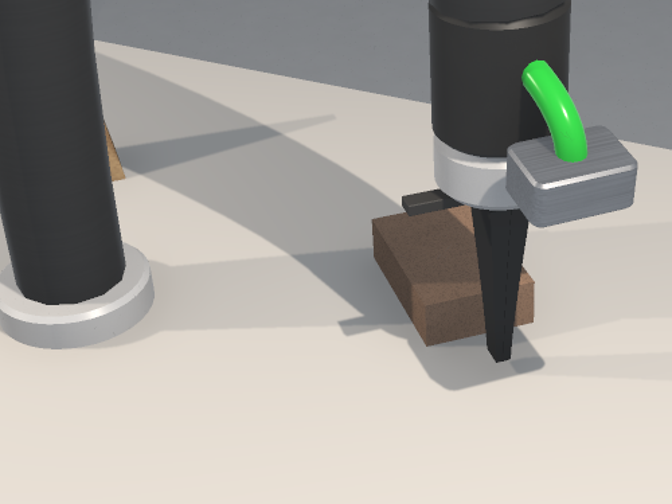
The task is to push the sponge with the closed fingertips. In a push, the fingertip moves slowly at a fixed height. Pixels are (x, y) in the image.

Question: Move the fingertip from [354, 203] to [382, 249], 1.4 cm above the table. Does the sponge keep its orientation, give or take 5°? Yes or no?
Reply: No
